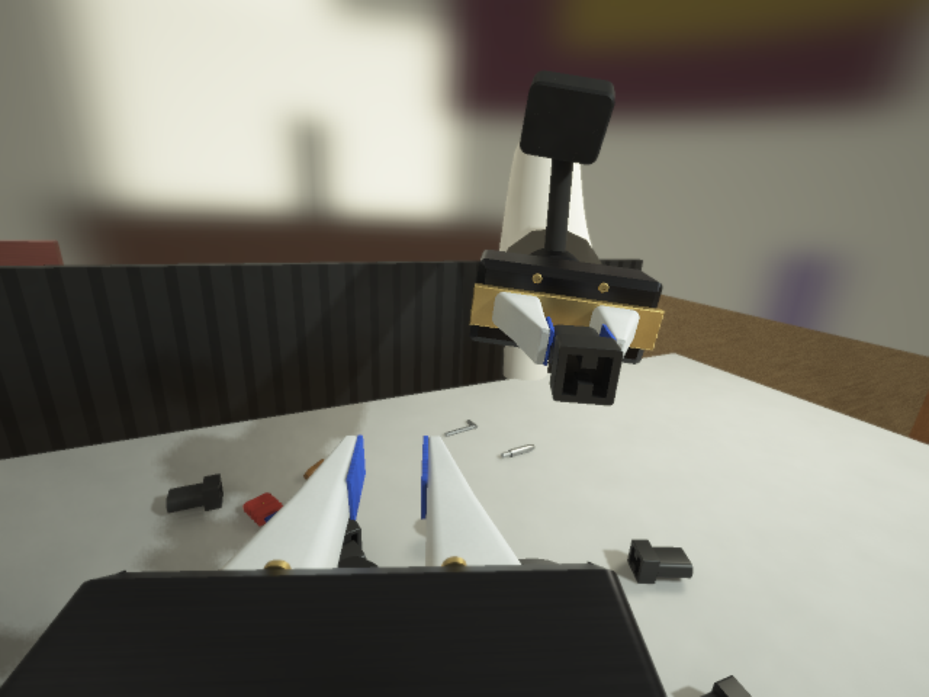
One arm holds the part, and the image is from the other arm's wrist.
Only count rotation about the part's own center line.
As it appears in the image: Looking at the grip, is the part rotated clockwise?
no
